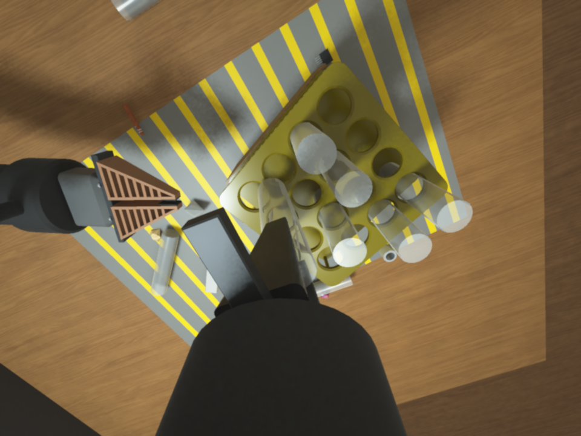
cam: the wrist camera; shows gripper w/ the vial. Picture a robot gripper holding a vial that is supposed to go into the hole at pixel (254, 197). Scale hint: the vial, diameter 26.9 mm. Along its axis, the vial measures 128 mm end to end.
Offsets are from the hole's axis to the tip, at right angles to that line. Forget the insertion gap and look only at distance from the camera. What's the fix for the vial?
Move it away from the camera.

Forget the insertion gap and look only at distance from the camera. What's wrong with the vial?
Too close to the camera.

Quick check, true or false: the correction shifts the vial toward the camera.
False

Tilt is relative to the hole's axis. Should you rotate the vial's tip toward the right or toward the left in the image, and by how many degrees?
Toward the right, 5°

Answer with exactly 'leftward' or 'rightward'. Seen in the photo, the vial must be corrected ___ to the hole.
leftward

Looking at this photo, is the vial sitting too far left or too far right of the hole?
It's sitting too far right.
